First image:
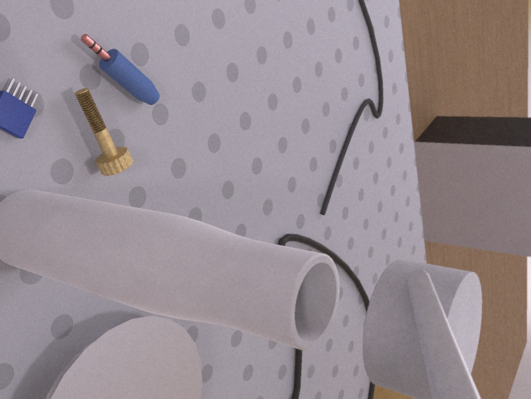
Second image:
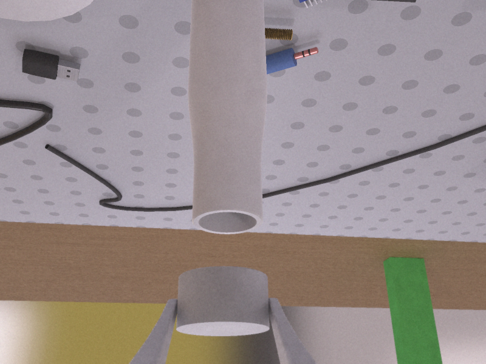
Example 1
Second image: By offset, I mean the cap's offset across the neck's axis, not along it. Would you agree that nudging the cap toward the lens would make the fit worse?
No
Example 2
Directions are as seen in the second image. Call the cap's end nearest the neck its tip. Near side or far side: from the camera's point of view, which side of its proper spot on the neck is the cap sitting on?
Far side
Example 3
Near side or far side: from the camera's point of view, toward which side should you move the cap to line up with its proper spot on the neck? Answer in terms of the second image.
Near side
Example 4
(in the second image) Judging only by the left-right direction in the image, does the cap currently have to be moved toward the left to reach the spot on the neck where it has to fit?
No
